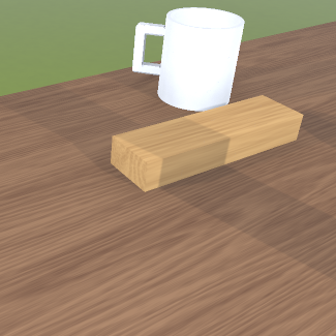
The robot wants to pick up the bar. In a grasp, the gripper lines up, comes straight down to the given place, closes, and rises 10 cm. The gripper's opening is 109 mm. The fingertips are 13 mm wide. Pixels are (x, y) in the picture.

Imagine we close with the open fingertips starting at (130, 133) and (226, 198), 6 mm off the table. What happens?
It's held firmly, and lifts cleanly.
